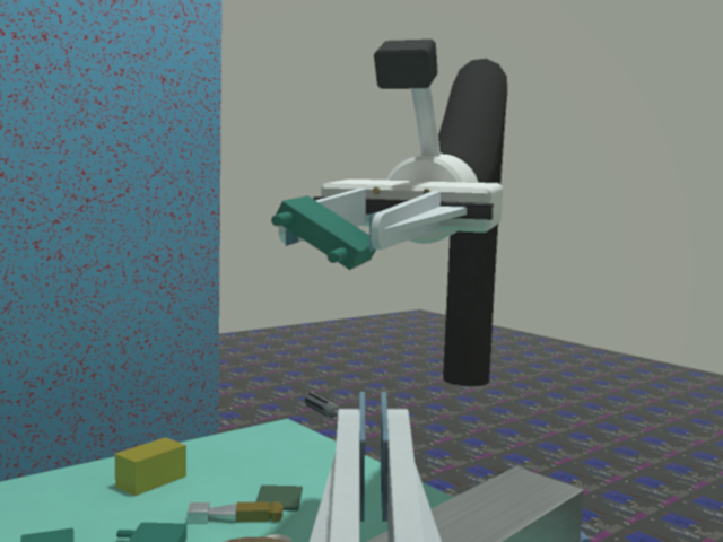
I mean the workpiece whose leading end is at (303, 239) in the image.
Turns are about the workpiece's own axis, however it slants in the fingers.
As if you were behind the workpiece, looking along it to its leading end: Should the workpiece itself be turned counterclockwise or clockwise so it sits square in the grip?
clockwise

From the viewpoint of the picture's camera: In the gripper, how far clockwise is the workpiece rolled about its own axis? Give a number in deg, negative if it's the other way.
29
